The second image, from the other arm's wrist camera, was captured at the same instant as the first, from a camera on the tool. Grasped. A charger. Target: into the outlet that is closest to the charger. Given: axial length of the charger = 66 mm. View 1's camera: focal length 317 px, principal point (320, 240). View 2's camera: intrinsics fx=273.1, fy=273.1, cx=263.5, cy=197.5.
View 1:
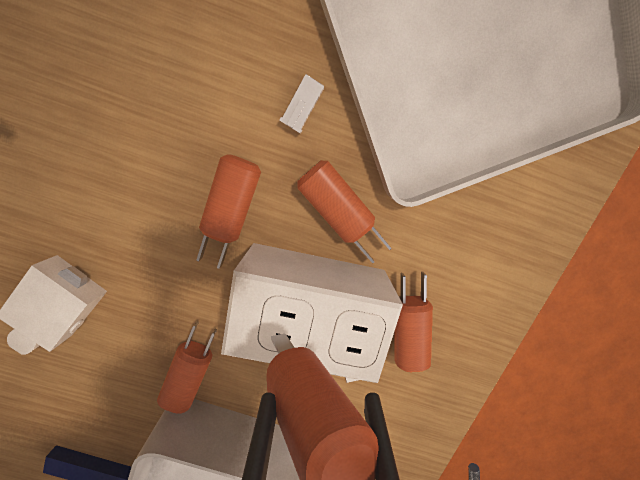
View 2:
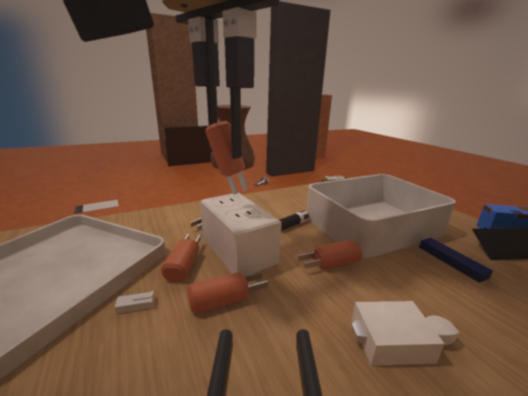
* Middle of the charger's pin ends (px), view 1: (278, 349)
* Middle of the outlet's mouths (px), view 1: (285, 326)
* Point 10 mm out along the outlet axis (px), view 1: (283, 337)
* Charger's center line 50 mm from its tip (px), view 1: (323, 432)
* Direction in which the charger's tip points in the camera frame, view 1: [-0.38, -0.15, 0.91]
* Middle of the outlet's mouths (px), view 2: (243, 214)
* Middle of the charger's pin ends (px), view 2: (240, 192)
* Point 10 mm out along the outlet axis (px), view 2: (243, 204)
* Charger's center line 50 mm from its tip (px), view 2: (222, 140)
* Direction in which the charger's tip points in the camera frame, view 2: [0.32, 0.93, 0.18]
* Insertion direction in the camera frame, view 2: [-0.03, 0.92, 0.39]
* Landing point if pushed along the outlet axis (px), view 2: (240, 215)
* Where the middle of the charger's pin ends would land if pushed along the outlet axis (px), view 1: (284, 320)

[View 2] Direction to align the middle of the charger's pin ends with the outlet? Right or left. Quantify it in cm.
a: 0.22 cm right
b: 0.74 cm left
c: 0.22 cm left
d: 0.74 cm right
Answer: a

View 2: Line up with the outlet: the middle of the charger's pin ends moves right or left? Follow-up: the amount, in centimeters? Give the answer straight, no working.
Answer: Right, 0.22 cm

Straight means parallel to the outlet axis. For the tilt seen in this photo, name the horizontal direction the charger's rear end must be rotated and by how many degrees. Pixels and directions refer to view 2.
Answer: Right, 19°

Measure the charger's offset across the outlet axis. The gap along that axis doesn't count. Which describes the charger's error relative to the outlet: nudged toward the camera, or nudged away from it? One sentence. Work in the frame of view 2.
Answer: It's nudged toward the camera.

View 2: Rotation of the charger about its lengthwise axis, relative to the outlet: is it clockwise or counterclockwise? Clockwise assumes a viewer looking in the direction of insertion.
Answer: Counterclockwise

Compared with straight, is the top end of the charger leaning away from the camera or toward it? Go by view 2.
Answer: Away

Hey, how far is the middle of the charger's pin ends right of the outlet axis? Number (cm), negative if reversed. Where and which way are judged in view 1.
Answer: -0.09
